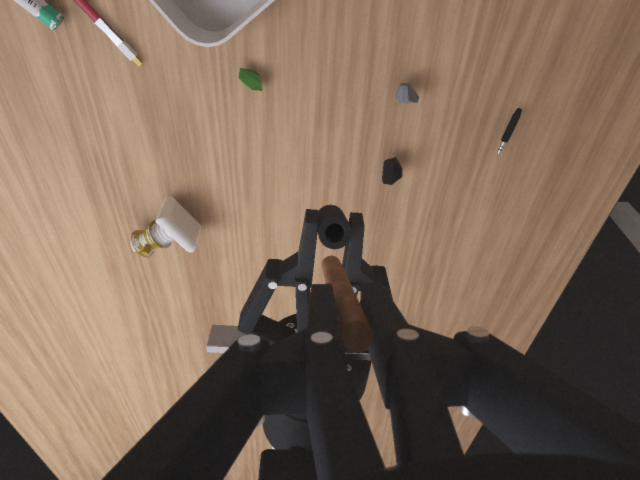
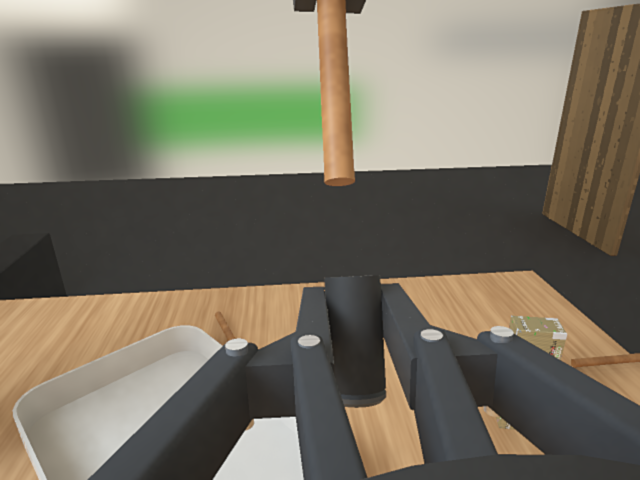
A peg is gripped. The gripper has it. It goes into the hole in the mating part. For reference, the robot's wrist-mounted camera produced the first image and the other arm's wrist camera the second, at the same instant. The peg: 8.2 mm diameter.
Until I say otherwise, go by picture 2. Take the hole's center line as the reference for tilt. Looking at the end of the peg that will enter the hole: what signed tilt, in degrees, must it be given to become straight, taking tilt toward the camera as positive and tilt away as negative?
-4°
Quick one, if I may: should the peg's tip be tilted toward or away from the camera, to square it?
Away
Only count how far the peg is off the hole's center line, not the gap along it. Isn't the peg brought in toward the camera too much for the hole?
Yes
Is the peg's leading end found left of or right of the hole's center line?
Left
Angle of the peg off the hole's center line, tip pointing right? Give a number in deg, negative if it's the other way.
0
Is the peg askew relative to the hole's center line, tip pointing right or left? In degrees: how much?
0°
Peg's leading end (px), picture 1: (331, 265)
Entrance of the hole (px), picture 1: (335, 232)
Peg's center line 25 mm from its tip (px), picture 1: (336, 280)
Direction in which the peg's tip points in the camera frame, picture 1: [-0.06, -0.17, 0.98]
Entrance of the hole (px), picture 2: (352, 276)
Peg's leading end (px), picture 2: (339, 181)
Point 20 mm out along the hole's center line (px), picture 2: (348, 206)
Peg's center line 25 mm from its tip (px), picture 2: (335, 94)
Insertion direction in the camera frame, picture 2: [0.04, 1.00, -0.07]
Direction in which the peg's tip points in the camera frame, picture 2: [0.04, 0.99, -0.15]
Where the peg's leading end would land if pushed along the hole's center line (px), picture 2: (344, 277)
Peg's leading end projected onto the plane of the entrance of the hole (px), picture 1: (327, 249)
